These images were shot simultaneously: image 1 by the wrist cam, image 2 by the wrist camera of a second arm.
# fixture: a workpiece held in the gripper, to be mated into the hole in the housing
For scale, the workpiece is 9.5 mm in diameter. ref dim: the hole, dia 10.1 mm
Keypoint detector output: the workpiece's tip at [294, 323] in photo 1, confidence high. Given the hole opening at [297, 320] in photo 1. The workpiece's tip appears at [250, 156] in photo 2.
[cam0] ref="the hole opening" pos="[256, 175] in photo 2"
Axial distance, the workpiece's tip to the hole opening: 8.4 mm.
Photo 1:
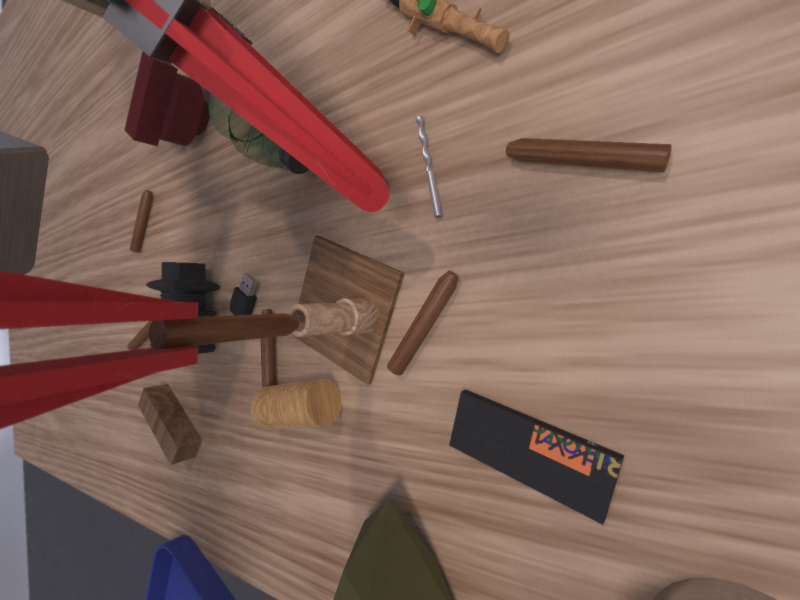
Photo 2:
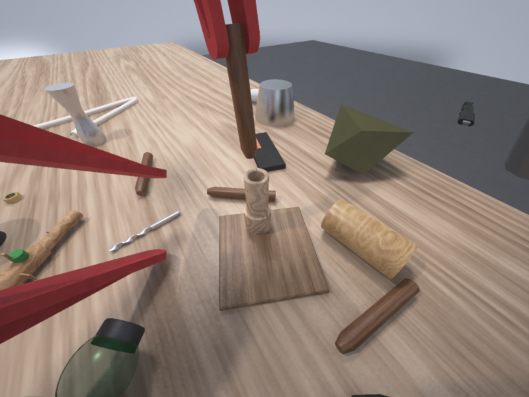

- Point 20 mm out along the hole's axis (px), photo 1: [259, 323]
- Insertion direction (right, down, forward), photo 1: [0.59, -0.02, 0.80]
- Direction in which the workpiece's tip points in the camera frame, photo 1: [0.48, 0.00, 0.88]
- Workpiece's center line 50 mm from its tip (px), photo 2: [235, 54]
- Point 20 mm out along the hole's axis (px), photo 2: [255, 145]
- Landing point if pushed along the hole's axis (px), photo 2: [251, 168]
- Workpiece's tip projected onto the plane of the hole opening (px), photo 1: [309, 322]
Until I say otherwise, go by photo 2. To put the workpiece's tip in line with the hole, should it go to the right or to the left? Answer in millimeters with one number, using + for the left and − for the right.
-3.0
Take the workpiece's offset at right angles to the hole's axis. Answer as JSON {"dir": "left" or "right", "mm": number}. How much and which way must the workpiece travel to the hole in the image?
{"dir": "right", "mm": 3.0}
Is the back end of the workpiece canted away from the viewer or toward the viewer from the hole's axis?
Away
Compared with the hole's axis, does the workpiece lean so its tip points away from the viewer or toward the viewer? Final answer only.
Toward
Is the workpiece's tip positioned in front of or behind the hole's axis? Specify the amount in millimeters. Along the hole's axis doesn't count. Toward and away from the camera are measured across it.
Behind, 7.4 mm
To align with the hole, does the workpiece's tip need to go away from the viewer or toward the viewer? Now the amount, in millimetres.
Toward, 7.4 mm
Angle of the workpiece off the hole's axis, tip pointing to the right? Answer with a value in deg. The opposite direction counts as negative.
4
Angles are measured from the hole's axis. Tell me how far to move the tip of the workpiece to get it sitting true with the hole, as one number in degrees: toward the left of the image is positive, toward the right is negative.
4°
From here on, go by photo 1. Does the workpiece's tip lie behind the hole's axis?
No
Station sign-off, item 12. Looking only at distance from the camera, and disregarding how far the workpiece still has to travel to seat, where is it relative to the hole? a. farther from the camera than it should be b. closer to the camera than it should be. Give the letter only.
b
